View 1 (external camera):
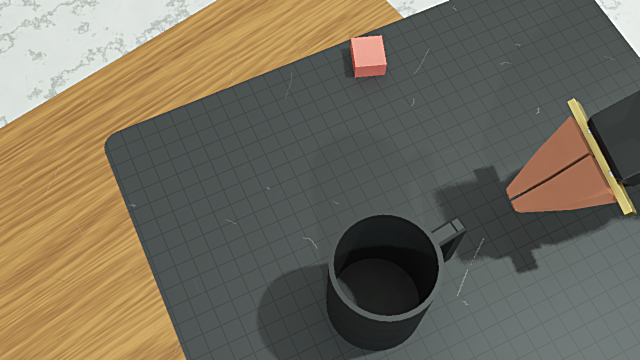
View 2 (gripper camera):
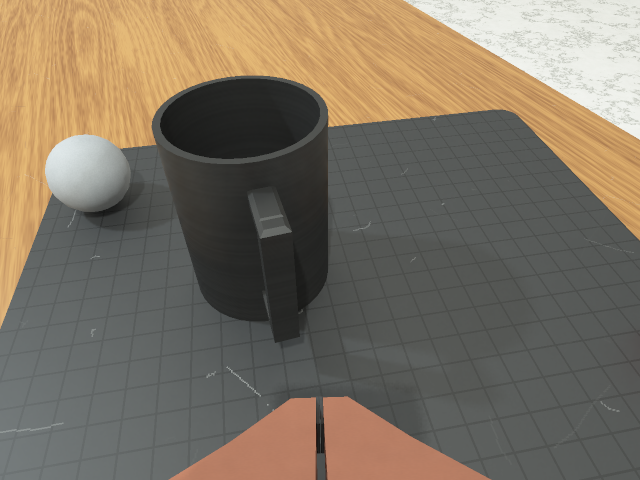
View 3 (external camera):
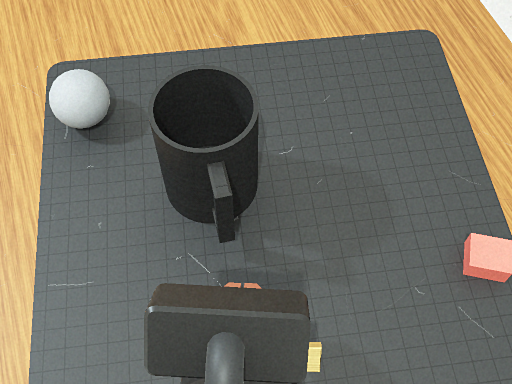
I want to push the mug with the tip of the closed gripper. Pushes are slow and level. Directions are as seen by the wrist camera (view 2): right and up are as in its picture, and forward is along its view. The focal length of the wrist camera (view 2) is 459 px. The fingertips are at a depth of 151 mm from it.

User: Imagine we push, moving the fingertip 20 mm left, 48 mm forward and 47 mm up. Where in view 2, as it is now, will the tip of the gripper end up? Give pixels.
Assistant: [274, 261]

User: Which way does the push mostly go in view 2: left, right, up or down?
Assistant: up

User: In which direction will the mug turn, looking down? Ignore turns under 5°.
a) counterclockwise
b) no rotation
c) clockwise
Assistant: b

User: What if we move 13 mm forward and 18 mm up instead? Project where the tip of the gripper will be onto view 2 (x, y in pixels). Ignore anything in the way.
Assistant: [319, 347]

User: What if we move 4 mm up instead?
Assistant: [319, 398]

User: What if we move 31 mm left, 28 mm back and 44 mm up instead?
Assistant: [203, 285]

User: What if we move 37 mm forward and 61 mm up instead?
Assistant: [319, 226]

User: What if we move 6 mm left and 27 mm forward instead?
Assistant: [304, 384]

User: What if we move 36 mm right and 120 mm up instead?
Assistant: [429, 44]
